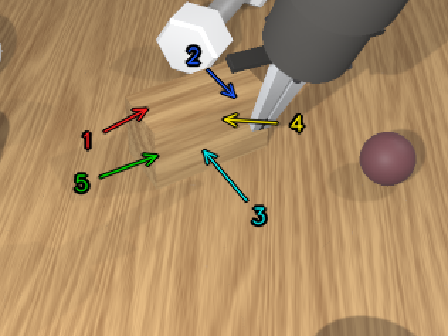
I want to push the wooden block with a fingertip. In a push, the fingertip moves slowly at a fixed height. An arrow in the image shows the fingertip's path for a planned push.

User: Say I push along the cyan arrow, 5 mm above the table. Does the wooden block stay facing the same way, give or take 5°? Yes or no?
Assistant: Yes
